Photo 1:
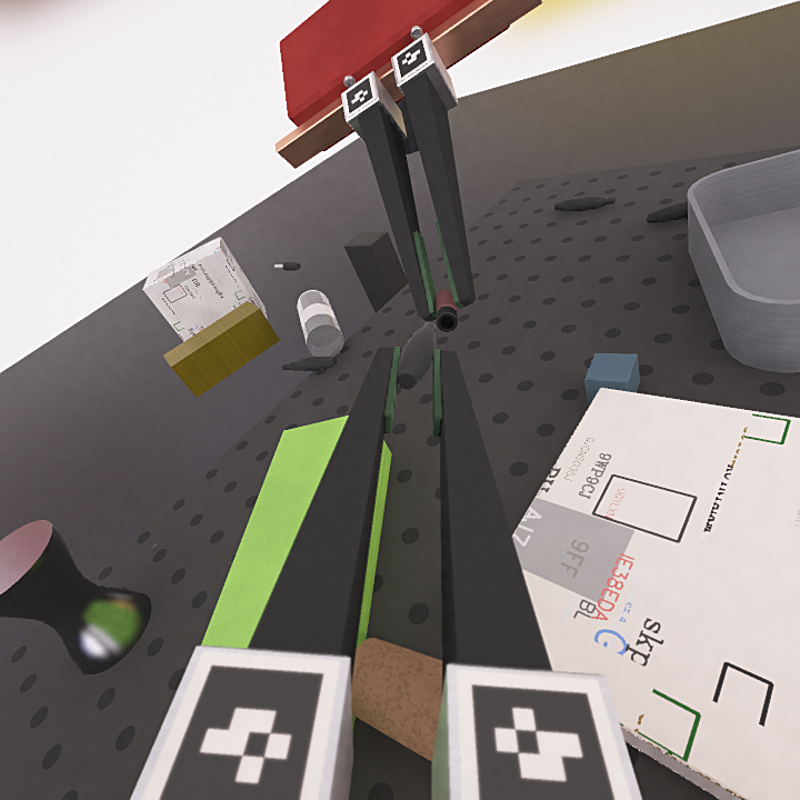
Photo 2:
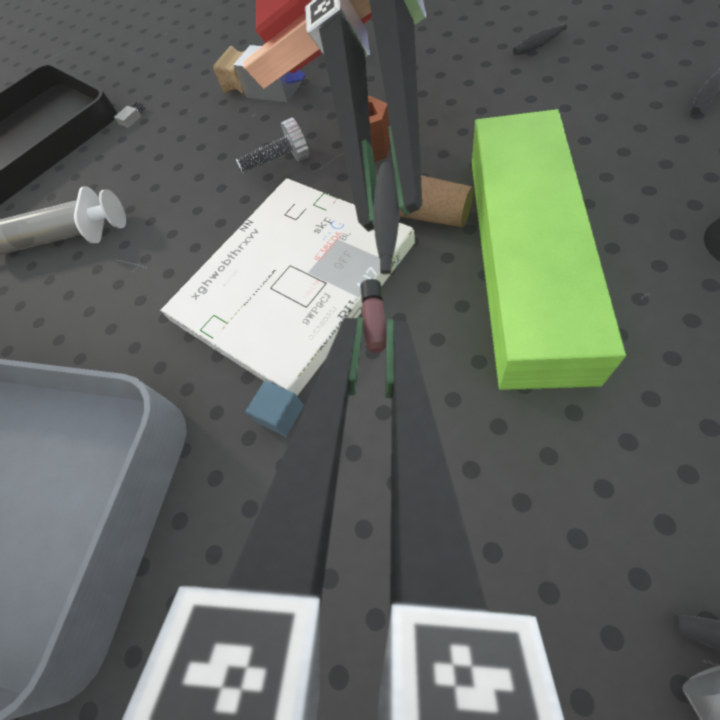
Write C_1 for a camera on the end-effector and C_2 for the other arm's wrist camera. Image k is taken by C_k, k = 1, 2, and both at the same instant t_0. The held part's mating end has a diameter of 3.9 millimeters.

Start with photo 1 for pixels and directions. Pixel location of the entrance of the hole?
(447, 322)

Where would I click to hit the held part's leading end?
(429, 326)

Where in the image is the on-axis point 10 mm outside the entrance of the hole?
(448, 335)

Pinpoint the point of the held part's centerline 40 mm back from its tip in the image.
(406, 380)

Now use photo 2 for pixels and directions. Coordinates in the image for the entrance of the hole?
(370, 283)

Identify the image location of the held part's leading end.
(385, 272)

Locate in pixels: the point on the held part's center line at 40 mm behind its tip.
(387, 167)

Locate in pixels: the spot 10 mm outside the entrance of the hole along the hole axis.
(367, 257)

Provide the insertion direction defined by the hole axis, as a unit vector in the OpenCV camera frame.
[0.08, 0.94, -0.34]

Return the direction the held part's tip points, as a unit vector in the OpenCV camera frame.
[-0.03, 0.97, -0.24]

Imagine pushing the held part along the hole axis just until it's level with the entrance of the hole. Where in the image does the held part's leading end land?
(386, 278)

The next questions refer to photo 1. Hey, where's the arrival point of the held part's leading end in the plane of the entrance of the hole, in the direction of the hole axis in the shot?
(429, 323)

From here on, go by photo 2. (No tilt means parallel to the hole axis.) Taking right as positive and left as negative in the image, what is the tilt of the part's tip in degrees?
-7°

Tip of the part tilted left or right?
Left

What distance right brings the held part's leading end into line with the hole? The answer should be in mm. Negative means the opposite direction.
-5.4

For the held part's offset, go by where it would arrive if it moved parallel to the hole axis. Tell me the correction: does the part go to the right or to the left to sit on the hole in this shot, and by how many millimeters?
To the left, 5.4 millimeters

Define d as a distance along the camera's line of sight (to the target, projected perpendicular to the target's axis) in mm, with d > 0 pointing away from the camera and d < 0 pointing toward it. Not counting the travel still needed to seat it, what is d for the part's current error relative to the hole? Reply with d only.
-1.8

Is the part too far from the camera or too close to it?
Too close to the camera, by 1.8 mm.

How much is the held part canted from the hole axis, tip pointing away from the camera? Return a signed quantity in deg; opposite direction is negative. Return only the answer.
6

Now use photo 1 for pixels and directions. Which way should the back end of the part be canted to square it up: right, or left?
It should be canted right.
